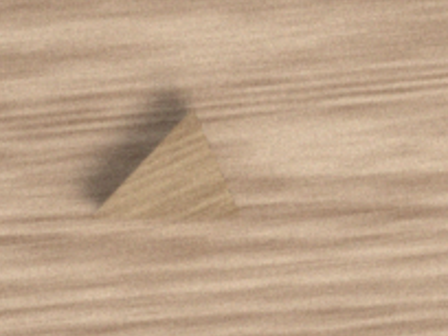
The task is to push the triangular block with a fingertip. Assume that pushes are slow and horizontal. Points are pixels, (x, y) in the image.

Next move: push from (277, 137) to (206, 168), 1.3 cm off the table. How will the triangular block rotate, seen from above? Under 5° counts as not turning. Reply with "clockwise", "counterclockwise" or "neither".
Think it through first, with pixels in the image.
In the image, it goes mostly left.
The center of mass is at (176, 180).
The push's line passes through the center of mass.
Pushing left, through the center of mass, slides it with almost no turn.
Answer: neither
